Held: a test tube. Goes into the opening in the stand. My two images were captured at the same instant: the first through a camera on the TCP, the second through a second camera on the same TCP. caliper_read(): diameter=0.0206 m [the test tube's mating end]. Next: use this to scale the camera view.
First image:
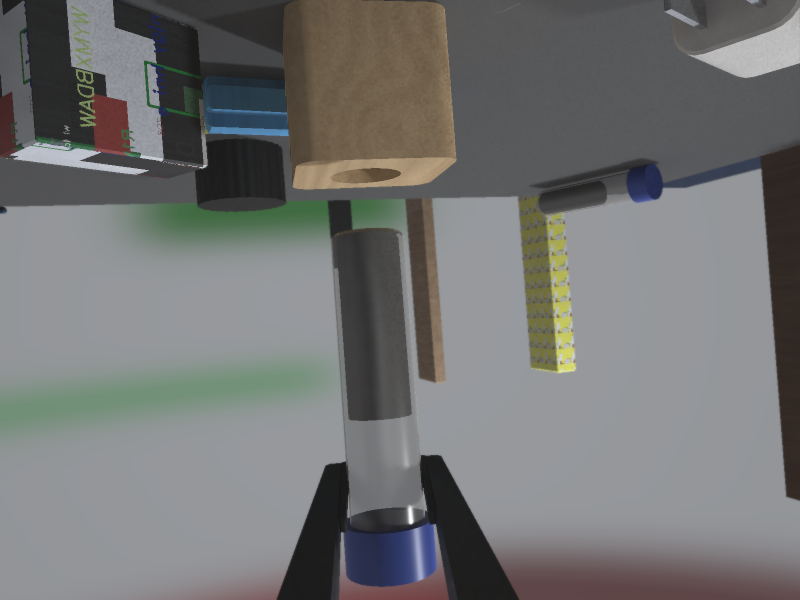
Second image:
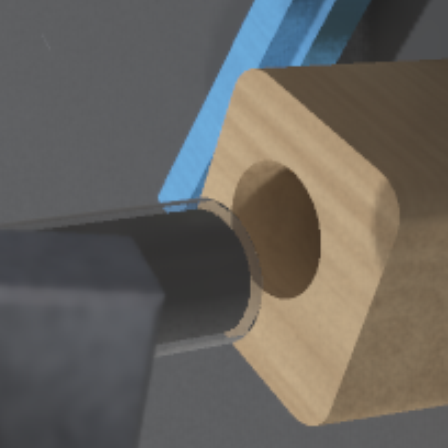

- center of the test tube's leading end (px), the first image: (366, 234)
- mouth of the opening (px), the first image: (365, 176)
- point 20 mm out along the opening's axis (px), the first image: (370, 242)
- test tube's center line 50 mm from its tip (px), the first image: (380, 413)
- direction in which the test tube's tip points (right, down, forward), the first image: [-0.08, -0.99, 0.07]
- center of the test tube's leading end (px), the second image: (217, 269)
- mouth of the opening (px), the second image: (274, 229)
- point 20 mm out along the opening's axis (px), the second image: (165, 239)
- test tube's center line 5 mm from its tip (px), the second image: (189, 273)
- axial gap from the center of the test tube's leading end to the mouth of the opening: 19 mm
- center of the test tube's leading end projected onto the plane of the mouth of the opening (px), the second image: (321, 257)
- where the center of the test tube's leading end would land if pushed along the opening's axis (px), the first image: (361, 168)
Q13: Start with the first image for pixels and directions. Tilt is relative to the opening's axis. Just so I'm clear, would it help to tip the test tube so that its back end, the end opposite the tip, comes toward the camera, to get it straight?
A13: No
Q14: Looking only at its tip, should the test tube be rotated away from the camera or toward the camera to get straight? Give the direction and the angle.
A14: Toward the camera, 4°
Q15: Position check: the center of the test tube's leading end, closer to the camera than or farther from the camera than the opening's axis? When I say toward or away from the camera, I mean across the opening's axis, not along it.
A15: closer
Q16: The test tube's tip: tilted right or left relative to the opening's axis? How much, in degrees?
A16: 0°
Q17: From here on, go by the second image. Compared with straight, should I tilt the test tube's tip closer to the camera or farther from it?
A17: Closer to the camera.
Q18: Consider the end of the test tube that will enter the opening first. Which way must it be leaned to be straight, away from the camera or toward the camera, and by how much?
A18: Toward the camera, 3°
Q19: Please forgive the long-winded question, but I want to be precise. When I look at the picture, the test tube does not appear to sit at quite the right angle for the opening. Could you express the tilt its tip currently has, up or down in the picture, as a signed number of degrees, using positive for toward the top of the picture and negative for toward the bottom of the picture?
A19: +2°
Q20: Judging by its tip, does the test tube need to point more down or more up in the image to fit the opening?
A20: down
